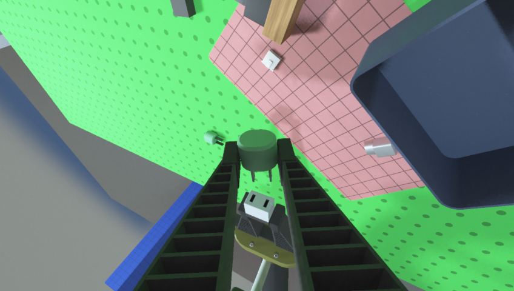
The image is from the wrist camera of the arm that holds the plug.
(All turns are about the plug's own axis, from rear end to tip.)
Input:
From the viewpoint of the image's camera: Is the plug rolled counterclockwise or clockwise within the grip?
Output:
Clockwise
